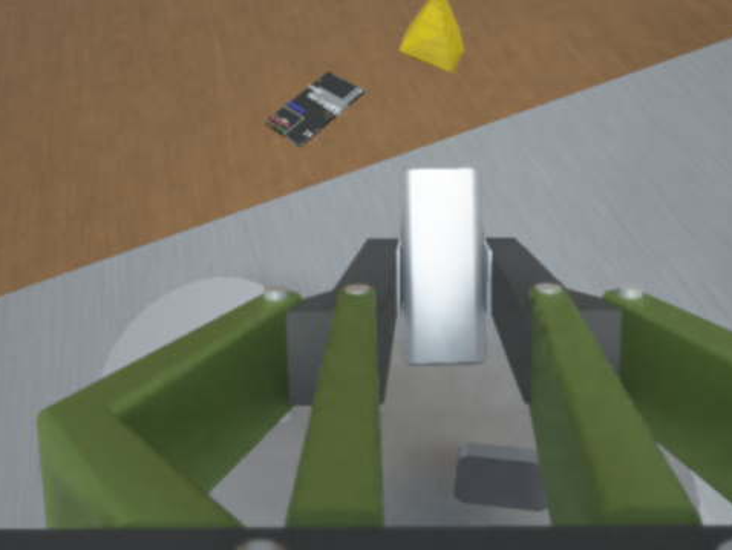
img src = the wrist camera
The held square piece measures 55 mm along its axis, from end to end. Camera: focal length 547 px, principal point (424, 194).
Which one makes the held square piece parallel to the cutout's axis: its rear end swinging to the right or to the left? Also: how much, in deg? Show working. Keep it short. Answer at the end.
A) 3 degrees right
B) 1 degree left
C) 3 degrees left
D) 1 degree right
Tip at (443, 356)
50 mm back along its center line: (439, 187)
If it were straight, that would be at (447, 188)
The difference has a component of 9.7 px to the left
At about 3.46 px/mm, that's 9.7 / 3.46 = 2.8 mm
Its rear end leans asin(2.8 / 50) = 3° that way, so its tip points to the right
Final answer: A
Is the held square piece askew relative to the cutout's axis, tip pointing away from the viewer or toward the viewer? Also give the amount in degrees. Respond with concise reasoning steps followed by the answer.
If it were straight, the held square piece would be seen about 64° from end-on
It's seen about 77° from end-on
Its rear end leans 77 - 64 = 13° away from the viewer, so its tip points toward the viewer
Final answer: 13 degrees toward
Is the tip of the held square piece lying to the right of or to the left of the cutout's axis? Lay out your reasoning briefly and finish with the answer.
Tip at (443, 356), cutout at (501, 474)
Gap along the axis ≈ 21.2 mm
Pushed straight in, it lands at (442, 423)
Its miss has a component of 60.0 px to the left
Scale that way ≈ 3.6 px/mm
Offset = 60.0 / 3.6 = 16.7 mm
Final answer: Left
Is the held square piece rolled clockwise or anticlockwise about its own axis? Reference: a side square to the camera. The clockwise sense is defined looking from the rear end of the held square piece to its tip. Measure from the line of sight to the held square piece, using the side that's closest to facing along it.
Anticlockwise
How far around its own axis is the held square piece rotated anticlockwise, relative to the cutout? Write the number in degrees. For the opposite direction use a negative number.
9
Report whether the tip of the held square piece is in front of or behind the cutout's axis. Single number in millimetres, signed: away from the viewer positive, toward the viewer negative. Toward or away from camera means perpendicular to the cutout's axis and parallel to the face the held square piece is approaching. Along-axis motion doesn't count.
21.1
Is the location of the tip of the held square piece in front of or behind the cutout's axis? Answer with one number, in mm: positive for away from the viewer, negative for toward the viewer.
21.1
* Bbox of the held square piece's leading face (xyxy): [407, 348, 484, 366]
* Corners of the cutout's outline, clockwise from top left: (458, 441), (544, 450), (552, 513), (450, 501)
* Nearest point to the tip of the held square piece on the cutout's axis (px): (504, 398)
